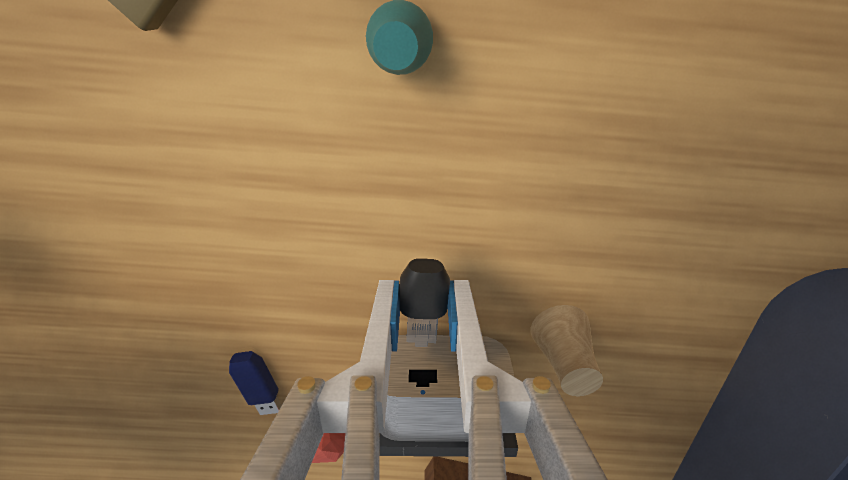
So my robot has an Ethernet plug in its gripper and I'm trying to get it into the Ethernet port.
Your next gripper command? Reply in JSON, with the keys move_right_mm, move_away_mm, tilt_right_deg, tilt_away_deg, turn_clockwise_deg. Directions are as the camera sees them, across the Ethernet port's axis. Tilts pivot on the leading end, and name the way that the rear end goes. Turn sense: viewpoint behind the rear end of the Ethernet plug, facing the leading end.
{"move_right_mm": 1.0, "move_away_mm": 0.3, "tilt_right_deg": -2, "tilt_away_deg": 1, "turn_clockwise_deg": 0}
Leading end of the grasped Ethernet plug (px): (421, 337)
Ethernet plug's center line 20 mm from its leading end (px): (423, 298)
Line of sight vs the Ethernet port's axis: 41 deg
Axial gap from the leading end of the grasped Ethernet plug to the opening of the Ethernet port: 23 mm
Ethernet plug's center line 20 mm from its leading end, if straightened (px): (421, 297)
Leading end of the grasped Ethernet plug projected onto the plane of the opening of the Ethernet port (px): (420, 376)
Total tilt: 2 deg
